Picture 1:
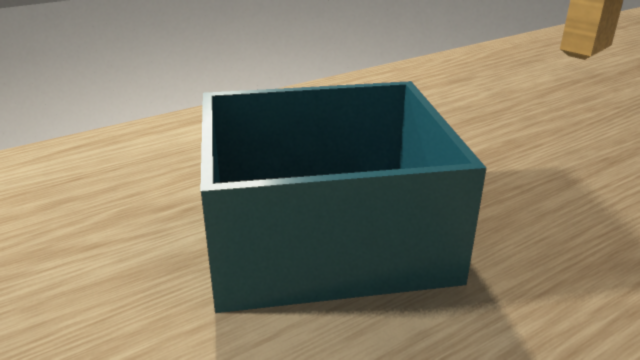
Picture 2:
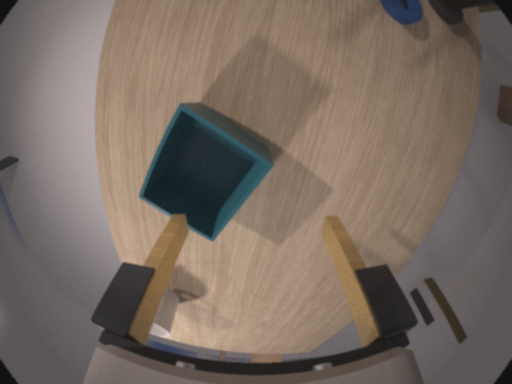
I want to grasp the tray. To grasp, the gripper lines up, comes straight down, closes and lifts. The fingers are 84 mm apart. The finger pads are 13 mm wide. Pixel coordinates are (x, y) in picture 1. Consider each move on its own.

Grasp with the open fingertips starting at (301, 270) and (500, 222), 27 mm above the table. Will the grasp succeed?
No.

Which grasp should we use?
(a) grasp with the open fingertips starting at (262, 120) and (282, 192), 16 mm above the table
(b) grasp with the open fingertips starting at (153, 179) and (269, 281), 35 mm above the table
(a)
